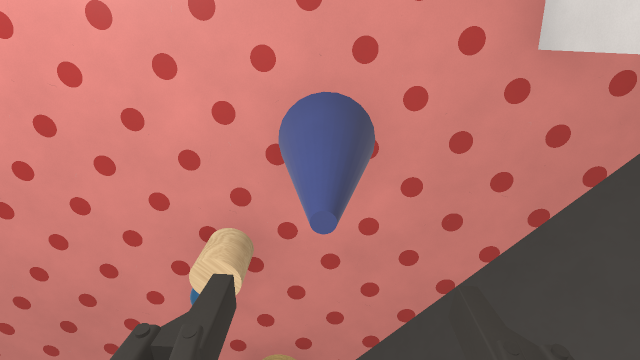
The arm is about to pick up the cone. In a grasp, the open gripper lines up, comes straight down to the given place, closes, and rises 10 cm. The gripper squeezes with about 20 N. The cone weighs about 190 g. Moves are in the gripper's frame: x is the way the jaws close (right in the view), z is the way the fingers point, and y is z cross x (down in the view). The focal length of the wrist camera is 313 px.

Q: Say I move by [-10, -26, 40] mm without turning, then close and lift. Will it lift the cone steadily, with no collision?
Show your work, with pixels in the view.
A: Open fingertips: [232, 193] and [413, 201]
Their height above the table: 96 mm
Way in: clear.
The fingers overlap it by 23 mm from their tips.
Width at the pads: 23 mm
Once gripped, the pads press on it about 15° from head-on.
Weight: about 190 g
Center of mass: [325, 156], 0 mm horizontally from the middle of where it's gripped
The pads can hold that.
Answer: Yes

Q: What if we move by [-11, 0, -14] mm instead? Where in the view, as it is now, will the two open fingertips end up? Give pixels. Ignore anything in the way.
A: [196, 318] and [436, 330]

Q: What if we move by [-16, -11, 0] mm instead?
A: [194, 267] and [418, 278]
